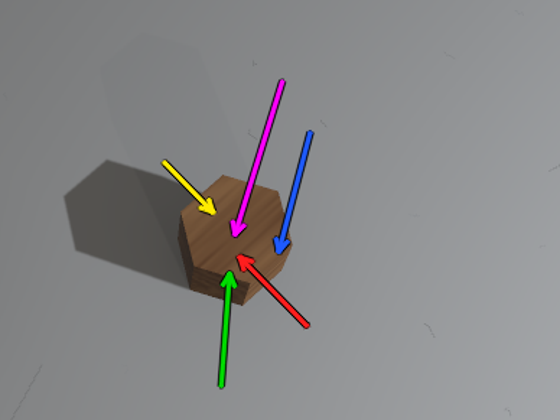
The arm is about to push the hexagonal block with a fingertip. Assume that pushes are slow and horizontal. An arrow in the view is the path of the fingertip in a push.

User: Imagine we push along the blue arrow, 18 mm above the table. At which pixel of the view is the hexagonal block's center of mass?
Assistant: [232, 242]

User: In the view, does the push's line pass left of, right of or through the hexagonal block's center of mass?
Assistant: Right of it

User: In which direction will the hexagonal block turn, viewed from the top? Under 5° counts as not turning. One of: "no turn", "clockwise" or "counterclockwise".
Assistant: clockwise
